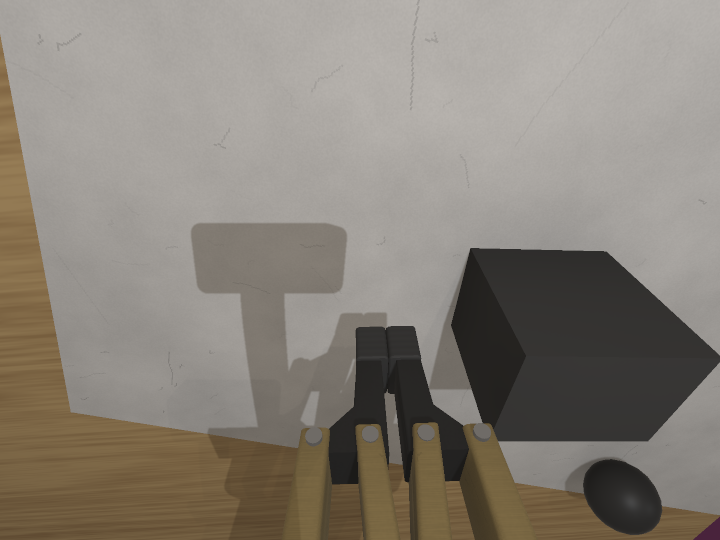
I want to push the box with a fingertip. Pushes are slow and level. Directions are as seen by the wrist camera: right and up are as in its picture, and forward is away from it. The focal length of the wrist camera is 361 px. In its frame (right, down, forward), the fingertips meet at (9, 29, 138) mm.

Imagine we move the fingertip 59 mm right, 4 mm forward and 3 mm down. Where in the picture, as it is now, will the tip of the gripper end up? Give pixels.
(533, 351)

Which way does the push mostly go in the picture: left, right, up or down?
right

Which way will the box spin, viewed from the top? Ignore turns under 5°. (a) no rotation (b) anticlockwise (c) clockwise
a

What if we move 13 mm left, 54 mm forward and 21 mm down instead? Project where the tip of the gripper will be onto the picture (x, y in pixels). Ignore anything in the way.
(353, 362)

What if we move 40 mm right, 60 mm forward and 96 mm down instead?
(449, 497)

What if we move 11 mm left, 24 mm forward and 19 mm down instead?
(357, 375)

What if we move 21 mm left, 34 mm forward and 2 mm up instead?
(335, 326)

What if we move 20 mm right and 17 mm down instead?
(437, 390)

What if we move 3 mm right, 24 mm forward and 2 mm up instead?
(388, 330)
